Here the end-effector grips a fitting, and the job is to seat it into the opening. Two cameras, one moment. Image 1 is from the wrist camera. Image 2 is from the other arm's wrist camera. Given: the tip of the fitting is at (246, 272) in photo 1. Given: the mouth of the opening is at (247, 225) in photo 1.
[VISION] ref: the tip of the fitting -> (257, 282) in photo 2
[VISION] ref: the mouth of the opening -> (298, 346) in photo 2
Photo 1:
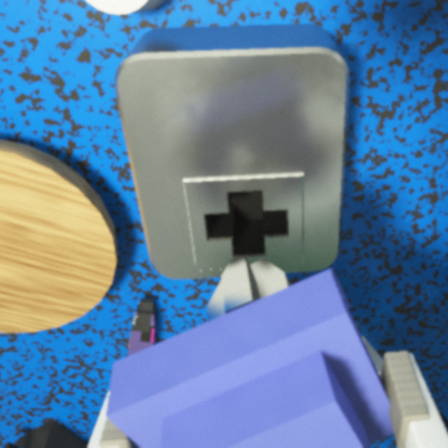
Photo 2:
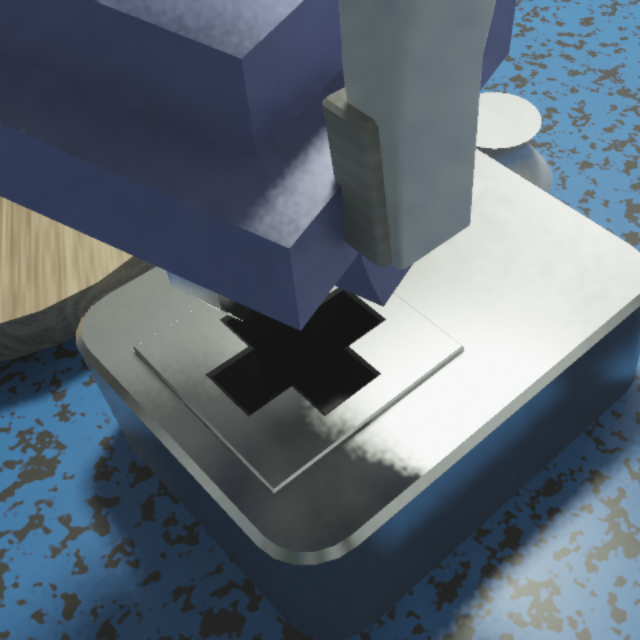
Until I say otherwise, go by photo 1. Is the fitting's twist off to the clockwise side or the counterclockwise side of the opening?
counterclockwise

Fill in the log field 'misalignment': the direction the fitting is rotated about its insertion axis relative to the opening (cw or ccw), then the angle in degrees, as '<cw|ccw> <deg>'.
ccw 20

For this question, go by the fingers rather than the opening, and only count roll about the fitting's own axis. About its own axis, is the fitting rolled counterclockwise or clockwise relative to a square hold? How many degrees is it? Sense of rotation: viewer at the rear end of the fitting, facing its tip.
20° counterclockwise
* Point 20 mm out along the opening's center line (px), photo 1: (246, 262)
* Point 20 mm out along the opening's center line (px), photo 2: (280, 270)
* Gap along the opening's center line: 20.2 mm
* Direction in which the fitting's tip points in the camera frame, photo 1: [-0.20, -0.47, 0.86]
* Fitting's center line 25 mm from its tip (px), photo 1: (256, 330)

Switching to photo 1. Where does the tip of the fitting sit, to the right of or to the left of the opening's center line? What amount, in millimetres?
0.0 mm
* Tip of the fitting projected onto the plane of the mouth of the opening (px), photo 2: (278, 358)
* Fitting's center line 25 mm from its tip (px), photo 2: (236, 174)

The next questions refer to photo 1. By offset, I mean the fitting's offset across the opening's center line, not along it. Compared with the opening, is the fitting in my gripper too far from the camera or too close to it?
It's too far from the camera.

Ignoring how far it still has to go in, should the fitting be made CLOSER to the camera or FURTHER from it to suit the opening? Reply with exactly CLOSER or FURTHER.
CLOSER
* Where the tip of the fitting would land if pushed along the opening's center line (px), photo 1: (246, 234)

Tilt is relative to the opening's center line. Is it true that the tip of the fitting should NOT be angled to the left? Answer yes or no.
yes

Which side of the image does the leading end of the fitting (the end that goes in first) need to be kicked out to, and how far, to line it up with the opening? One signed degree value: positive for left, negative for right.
-7°
